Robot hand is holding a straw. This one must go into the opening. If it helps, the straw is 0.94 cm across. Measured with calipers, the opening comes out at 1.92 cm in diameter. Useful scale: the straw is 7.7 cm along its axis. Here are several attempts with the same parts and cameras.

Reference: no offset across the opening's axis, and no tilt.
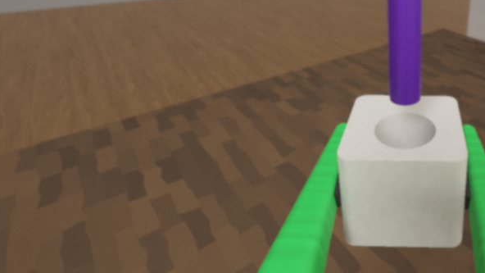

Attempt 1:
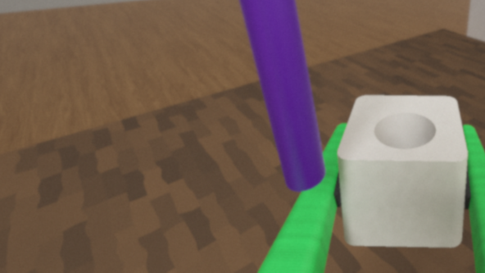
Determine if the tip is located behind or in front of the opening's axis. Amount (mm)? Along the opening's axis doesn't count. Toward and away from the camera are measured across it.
In front, 18.4 mm

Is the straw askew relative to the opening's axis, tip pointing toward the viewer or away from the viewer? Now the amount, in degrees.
Away, 6°

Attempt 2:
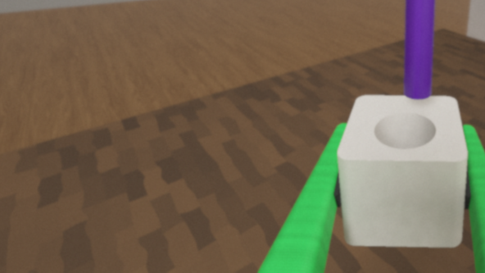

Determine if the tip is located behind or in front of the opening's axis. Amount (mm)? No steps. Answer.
Behind, 13.5 mm

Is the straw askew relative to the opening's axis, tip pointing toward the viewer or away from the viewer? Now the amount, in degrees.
Toward, 3°

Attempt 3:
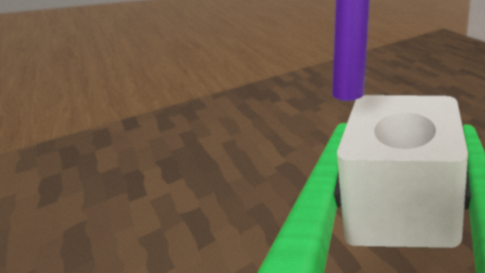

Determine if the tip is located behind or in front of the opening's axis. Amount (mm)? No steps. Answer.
Behind, 2.8 mm

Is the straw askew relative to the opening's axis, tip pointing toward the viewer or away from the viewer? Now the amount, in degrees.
Toward, 6°
